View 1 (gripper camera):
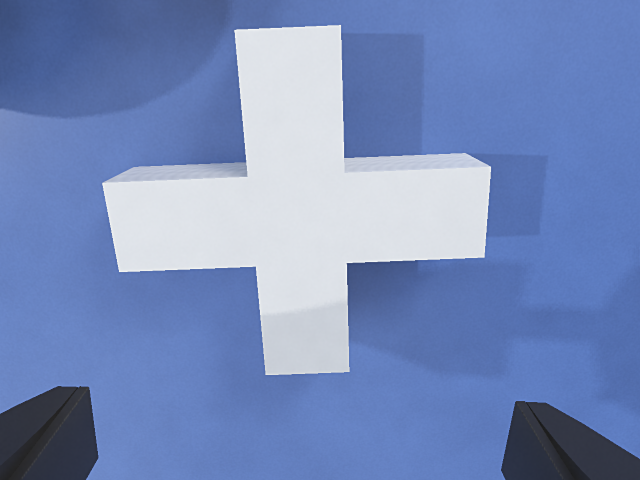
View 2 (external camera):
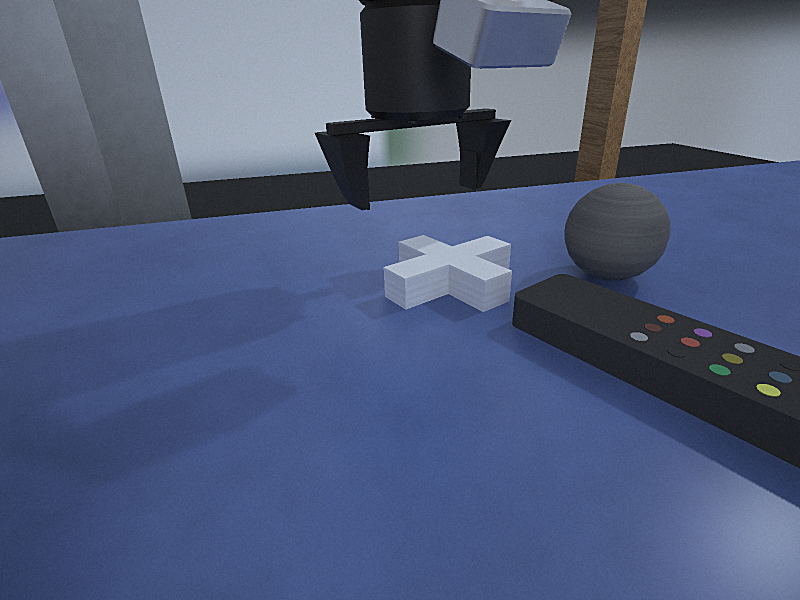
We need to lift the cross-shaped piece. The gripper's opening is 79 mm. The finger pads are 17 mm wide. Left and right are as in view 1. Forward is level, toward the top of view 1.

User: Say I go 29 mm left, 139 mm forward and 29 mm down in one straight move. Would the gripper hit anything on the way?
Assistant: Yes
